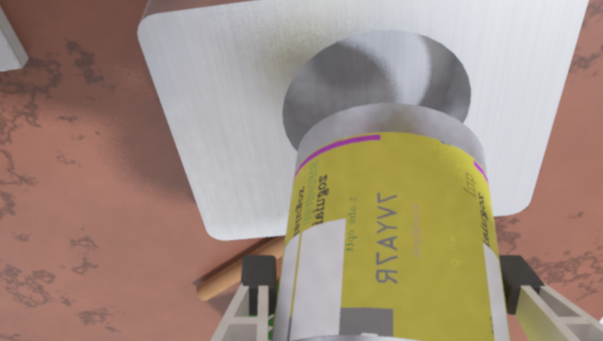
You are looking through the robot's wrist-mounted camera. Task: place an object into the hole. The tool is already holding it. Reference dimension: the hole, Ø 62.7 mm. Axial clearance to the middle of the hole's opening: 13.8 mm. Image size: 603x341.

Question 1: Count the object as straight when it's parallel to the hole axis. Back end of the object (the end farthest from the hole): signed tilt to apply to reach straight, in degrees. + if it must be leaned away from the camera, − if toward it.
-7°

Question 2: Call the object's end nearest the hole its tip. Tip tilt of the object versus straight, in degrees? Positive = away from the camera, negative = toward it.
-7°

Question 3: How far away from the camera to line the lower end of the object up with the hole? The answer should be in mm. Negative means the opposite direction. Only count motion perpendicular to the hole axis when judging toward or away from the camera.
-9
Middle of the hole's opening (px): [375, 112]
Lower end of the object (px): [387, 160]
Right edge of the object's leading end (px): [477, 153]
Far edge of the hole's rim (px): [390, 175]
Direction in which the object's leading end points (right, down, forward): [0.14, -0.78, 0.60]
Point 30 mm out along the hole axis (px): [390, 176]
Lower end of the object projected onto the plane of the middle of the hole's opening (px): [380, 132]
